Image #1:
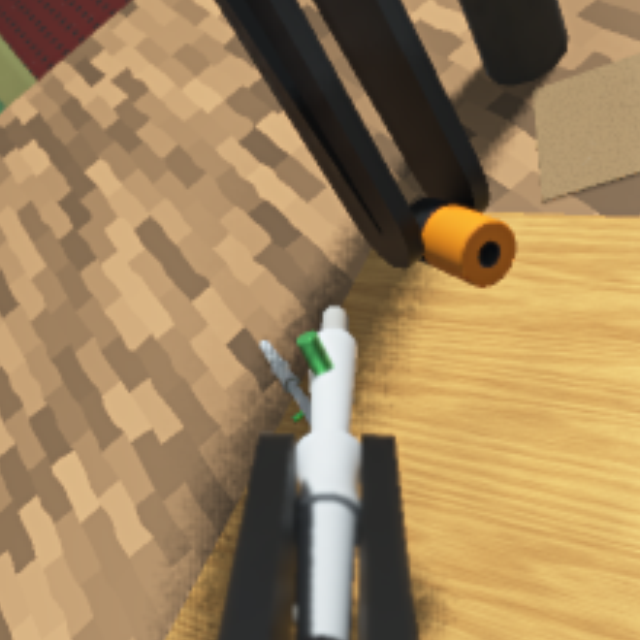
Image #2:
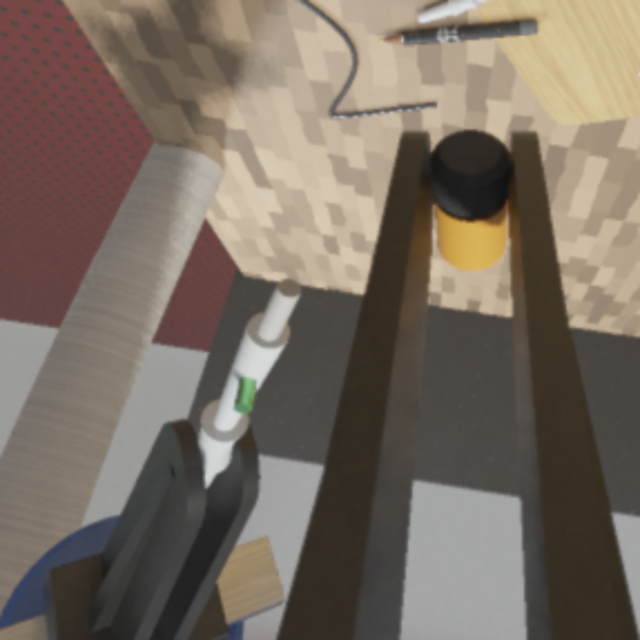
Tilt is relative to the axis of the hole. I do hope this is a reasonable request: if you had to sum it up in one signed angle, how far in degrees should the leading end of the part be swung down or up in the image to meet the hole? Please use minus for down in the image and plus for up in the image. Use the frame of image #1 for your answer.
-18°
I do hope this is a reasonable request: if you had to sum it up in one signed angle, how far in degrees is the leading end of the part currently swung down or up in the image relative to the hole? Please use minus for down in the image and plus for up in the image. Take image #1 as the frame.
+18°
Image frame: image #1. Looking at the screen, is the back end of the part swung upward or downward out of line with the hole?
downward
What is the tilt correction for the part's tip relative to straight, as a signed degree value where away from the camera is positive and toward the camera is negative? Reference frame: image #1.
-21°
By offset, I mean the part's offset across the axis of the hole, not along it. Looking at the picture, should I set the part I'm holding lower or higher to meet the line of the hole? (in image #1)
higher
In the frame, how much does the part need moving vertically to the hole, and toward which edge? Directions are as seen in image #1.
21.7 mm, toward the top edge
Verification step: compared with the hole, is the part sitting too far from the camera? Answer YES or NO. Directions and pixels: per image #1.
NO
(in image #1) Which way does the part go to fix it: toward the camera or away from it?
Away from the camera, 24.2 mm.
